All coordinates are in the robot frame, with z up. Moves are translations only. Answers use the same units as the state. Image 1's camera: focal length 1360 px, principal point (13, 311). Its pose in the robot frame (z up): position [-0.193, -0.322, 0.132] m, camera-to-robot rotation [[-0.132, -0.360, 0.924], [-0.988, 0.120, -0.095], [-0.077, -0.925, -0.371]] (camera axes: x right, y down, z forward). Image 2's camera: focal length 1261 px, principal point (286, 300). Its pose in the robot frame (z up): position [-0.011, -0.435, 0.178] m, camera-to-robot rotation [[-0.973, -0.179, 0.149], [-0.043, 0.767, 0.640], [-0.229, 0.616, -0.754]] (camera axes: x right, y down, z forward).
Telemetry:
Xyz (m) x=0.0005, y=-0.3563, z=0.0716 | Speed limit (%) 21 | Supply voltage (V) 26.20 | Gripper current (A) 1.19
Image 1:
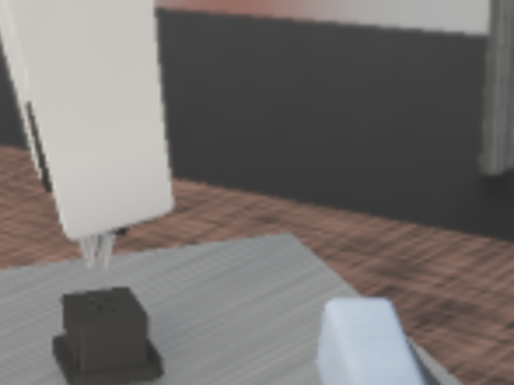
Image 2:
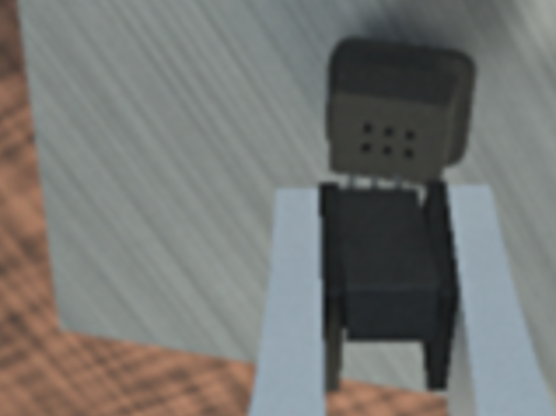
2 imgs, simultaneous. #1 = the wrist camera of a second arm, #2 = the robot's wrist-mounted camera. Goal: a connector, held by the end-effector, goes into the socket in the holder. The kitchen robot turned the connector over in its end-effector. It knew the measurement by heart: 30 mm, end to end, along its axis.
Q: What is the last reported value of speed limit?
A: 21%
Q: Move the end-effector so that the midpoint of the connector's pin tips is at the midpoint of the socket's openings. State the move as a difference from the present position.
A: x=-0.0001, y=-0.0013, z=-0.0081
